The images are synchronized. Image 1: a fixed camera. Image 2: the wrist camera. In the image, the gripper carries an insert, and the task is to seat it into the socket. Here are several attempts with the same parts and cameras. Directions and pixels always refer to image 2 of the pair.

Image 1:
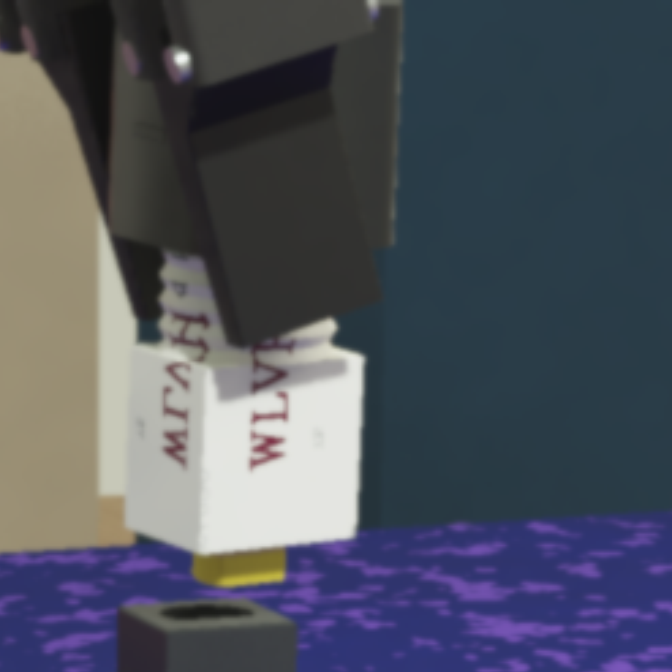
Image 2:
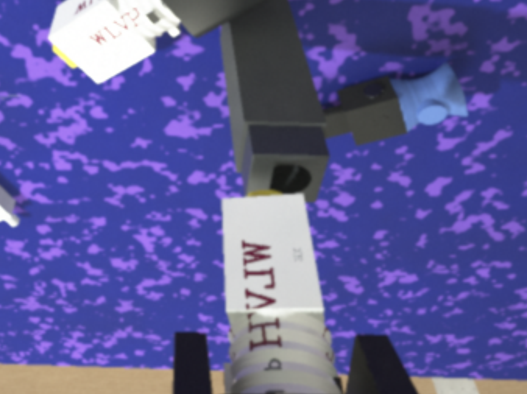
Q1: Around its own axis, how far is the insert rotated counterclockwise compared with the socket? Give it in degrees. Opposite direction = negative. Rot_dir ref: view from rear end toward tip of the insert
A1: 13

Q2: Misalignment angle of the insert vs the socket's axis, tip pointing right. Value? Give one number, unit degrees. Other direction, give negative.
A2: 3

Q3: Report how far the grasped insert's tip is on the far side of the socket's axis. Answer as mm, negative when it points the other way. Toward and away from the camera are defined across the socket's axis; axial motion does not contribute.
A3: 0.7

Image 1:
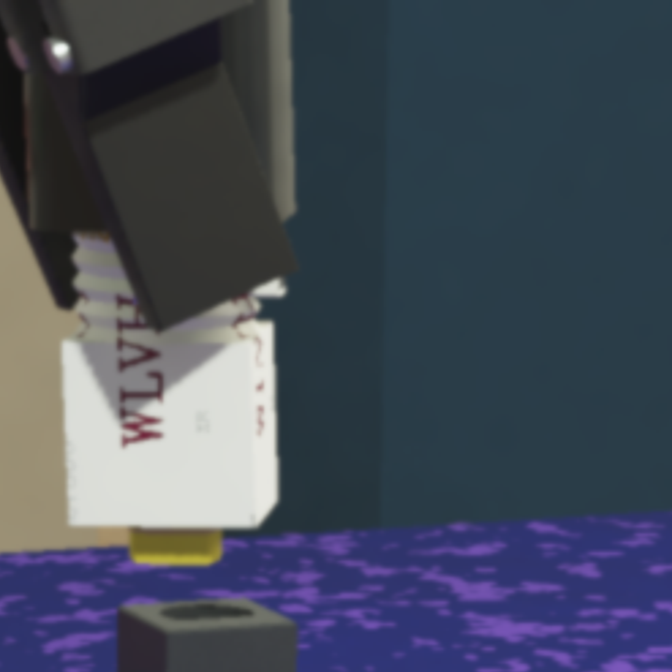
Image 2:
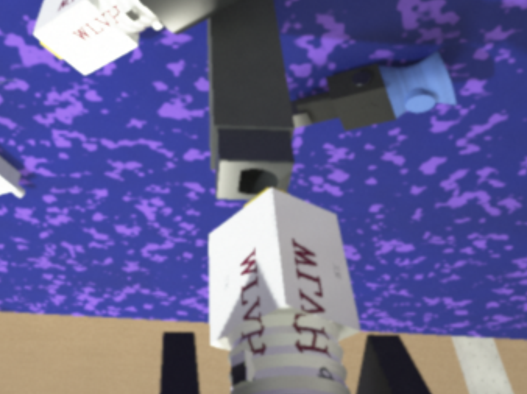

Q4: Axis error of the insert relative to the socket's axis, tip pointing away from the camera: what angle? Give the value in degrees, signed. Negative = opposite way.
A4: 3

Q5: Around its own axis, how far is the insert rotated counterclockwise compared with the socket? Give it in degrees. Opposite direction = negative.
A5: -31

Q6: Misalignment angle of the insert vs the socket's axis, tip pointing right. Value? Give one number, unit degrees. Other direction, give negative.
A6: 0

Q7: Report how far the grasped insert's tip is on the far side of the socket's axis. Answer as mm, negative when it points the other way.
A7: -3.1
